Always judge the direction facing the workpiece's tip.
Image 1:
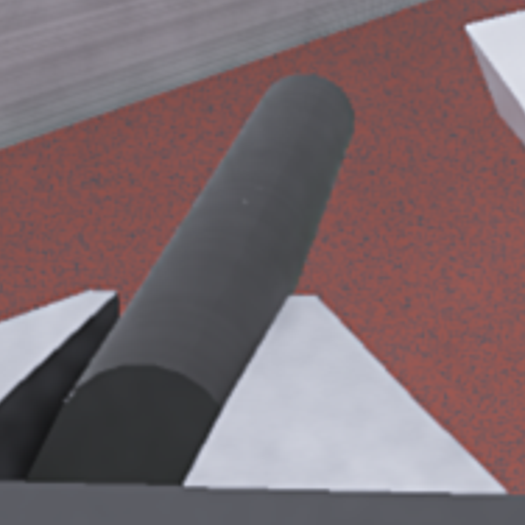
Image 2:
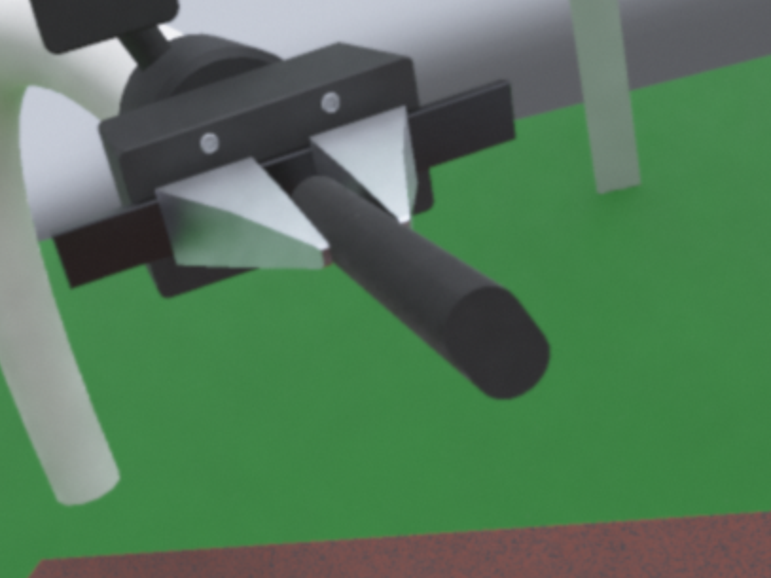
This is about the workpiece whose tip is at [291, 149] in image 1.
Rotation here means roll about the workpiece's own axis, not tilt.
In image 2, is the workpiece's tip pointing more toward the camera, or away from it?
toward
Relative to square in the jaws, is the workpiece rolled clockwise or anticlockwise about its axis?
anticlockwise
